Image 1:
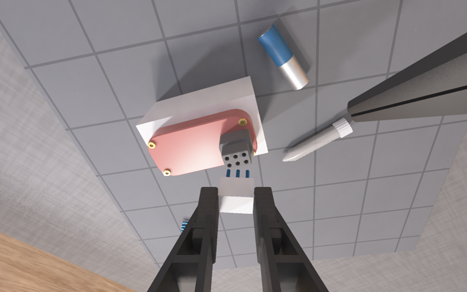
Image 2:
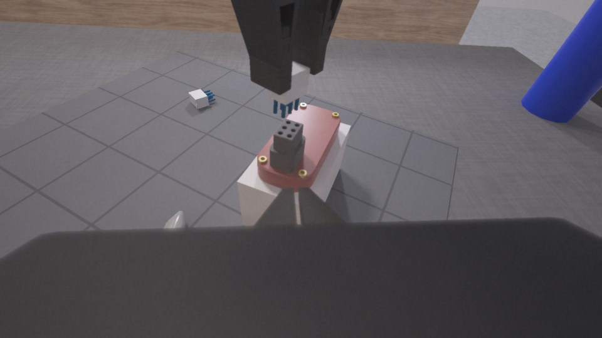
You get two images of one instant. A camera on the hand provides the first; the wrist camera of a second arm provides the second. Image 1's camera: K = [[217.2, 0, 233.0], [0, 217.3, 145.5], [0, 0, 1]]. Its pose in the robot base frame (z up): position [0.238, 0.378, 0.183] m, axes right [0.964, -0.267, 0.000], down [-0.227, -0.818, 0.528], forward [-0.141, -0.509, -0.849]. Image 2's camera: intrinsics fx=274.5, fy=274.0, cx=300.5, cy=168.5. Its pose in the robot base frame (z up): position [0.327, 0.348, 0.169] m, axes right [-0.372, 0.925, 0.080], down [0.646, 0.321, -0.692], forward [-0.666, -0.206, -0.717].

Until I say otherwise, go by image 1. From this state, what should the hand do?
Tilt the held item's back end 4° to the right, pivoting on its leading end. Twist it 16° anticlockwise, as seen from its back end. Shift the held item 0.5 mm to the left and 2.3 mm toward the viewer. Then slide it straight in.
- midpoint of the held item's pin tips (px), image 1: (238, 174)
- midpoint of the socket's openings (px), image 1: (236, 160)
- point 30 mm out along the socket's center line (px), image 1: (237, 198)
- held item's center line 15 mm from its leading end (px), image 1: (236, 194)
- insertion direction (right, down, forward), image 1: [0.00, -0.53, 0.85]
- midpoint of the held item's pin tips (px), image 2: (285, 111)
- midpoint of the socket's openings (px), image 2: (288, 128)
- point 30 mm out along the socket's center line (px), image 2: (292, 75)
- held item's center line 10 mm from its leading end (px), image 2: (287, 92)
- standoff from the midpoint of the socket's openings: 10.2 mm
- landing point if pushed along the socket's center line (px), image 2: (284, 127)
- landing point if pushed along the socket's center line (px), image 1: (237, 163)
